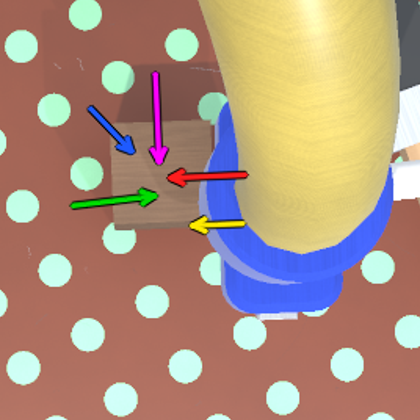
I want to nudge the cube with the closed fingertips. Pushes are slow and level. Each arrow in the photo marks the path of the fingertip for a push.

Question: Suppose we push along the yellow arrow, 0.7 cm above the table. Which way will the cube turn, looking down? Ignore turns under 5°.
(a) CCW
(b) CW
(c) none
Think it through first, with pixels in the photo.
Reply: The push goes from [242, 223] to [192, 225].
In the photo, it goes mostly left.
The center of mass is at [160, 177].
The push's line passes below the center of mass.
Pushing left, below the center of mass, turns it clockwise.
Answer: b
